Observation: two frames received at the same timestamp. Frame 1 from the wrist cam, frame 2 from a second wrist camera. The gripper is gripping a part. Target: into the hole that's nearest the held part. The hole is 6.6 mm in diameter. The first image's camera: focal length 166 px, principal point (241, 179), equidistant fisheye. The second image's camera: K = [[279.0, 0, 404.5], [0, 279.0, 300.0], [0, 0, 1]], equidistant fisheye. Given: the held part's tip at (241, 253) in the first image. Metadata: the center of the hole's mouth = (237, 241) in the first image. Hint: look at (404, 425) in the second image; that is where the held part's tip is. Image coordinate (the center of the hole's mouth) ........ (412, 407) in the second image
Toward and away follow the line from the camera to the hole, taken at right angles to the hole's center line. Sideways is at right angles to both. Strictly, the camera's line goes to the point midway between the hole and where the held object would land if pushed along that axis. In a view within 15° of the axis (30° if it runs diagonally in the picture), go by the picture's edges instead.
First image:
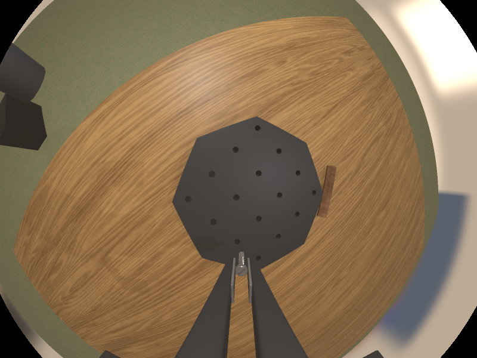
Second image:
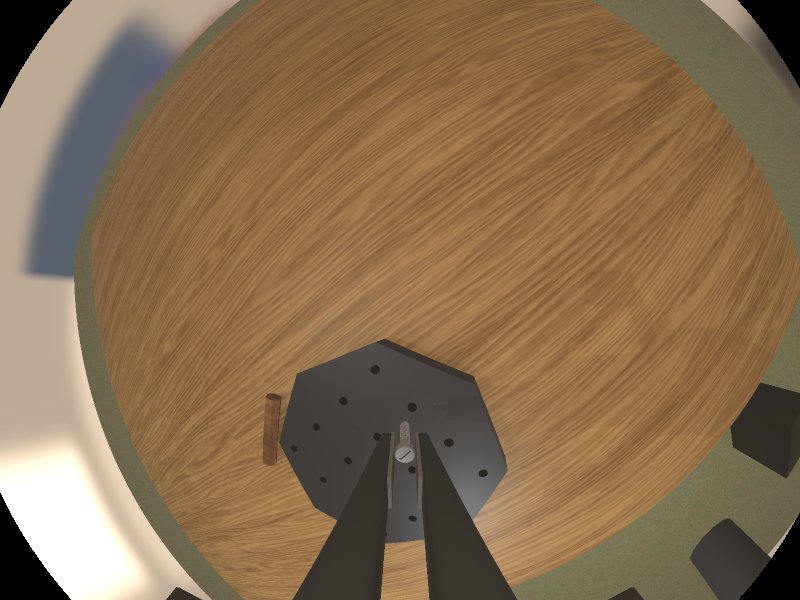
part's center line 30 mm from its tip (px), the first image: (241, 270)
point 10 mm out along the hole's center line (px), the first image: (239, 245)
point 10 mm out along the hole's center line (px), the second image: (408, 412)
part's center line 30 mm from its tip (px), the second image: (404, 452)
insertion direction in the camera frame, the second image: [0.23, 0.03, 0.97]
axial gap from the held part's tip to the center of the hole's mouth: 29 mm
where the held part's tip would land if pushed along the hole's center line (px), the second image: (415, 407)
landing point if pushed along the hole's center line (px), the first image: (235, 241)
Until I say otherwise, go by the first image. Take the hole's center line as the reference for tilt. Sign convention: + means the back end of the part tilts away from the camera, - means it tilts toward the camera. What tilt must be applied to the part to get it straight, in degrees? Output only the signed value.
+7
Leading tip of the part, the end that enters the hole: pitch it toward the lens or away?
Toward the lens
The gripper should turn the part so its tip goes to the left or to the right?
So the tip goes to the left.
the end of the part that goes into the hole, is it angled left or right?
right
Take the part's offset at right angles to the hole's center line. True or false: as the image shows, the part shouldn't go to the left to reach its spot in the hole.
True
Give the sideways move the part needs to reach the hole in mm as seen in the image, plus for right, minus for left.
+2 mm
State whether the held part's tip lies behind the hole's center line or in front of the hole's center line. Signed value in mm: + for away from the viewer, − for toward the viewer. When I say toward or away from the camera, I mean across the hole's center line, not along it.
-1
